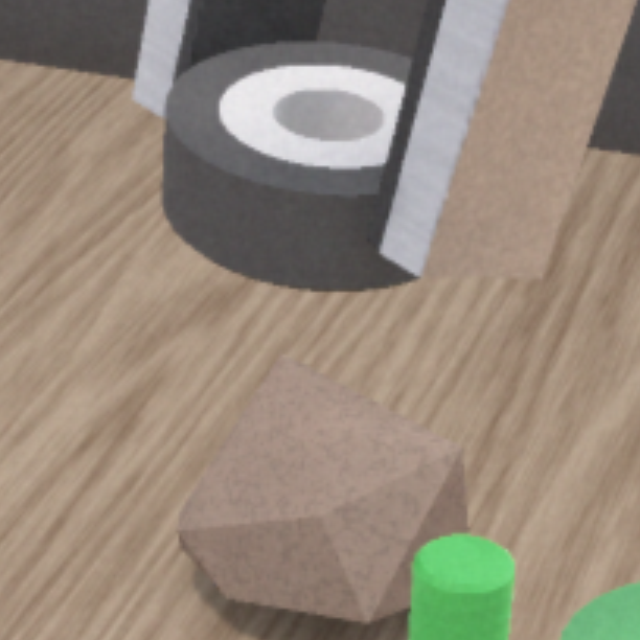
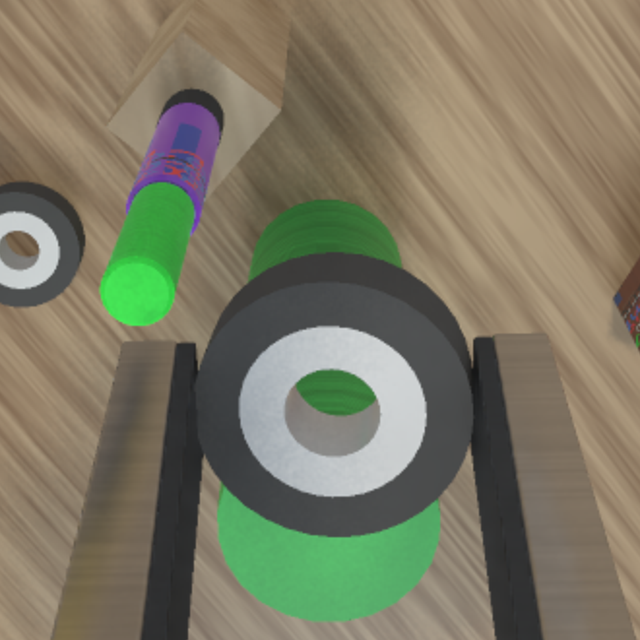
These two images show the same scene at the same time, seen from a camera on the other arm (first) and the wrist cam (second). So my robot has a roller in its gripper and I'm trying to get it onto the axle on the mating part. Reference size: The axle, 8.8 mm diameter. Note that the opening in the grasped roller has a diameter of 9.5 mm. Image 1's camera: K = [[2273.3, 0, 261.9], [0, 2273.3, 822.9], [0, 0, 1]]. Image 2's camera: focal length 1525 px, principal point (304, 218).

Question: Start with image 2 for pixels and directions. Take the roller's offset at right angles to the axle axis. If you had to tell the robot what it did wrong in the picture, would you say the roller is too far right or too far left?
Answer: I'd say it's too far right.
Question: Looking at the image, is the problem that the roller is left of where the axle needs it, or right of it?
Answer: It's right of it.
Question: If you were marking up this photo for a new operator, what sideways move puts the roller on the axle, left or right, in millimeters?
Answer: Left, 23.3 mm
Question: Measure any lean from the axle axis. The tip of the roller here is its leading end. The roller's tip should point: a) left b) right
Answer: a
